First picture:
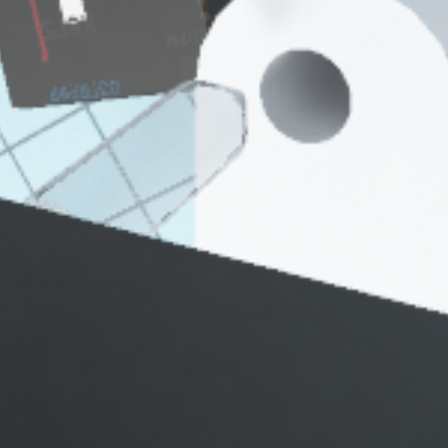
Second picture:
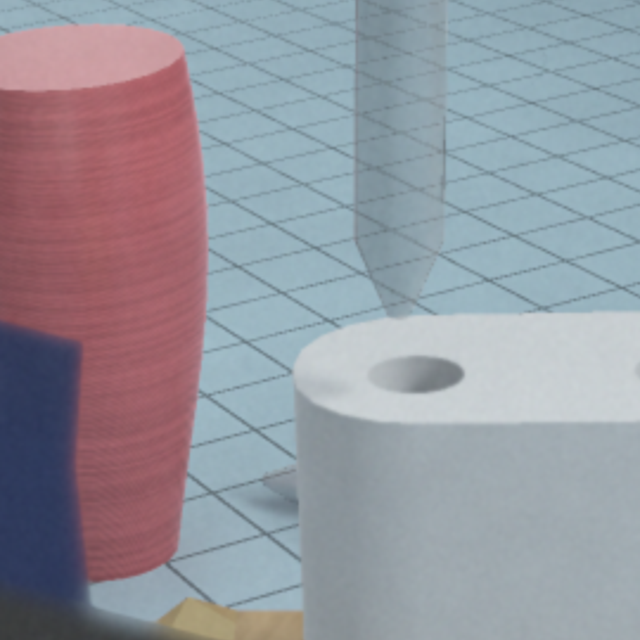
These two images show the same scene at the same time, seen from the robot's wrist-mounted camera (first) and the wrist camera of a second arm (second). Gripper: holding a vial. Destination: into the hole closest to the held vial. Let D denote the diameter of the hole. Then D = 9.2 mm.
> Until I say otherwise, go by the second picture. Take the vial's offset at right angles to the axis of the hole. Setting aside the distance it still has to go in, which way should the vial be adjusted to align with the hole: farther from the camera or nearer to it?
Farther

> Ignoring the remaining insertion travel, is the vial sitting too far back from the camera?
No.

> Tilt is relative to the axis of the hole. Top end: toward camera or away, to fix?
toward

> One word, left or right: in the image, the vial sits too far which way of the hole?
left

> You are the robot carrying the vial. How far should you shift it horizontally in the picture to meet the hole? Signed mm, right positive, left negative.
+1 mm

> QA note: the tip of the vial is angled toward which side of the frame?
Left

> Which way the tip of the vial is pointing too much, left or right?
It points too much to the left.

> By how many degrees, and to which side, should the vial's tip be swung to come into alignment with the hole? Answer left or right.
2 degrees, right
